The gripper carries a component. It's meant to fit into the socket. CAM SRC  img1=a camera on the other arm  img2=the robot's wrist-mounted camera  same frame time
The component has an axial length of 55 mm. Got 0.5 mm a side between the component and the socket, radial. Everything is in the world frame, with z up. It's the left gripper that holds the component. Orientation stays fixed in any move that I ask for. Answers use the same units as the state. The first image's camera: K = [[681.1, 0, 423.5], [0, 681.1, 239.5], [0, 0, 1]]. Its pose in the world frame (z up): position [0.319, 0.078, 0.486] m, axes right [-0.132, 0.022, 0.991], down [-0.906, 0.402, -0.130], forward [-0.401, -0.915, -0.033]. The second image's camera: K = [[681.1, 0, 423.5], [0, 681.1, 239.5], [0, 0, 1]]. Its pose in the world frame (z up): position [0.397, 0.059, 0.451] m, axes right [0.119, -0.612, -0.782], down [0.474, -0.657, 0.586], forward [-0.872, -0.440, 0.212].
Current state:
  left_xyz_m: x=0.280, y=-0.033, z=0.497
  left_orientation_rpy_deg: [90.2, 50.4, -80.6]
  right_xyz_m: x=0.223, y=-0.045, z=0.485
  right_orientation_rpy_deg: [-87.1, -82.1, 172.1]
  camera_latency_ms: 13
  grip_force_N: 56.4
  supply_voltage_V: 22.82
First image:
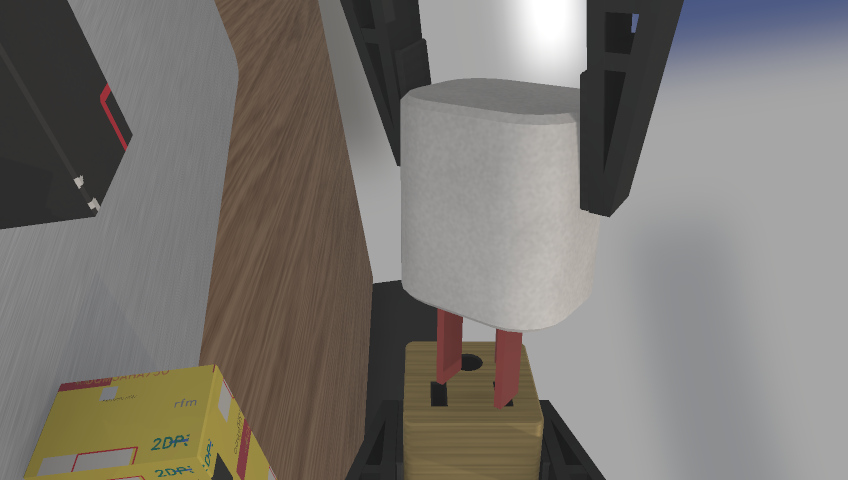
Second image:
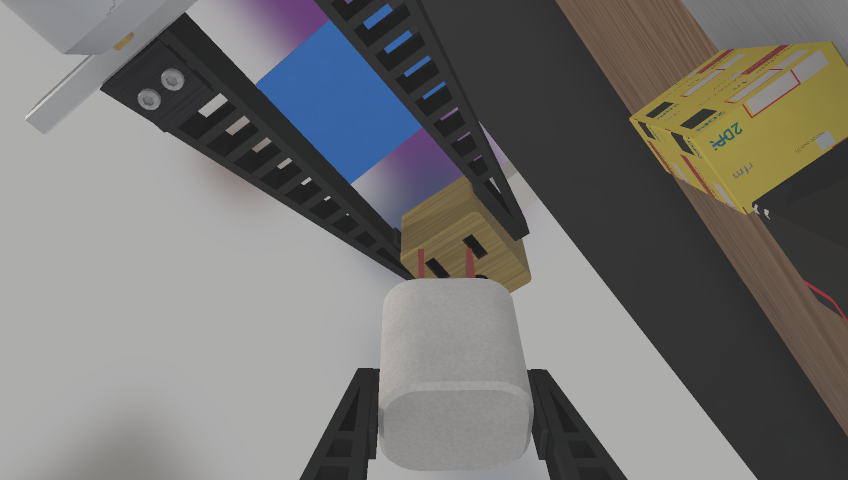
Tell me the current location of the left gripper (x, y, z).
x=0.280, y=-0.033, z=0.497
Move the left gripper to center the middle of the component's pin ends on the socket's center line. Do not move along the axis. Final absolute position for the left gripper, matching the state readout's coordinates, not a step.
x=0.280, y=-0.039, z=0.493
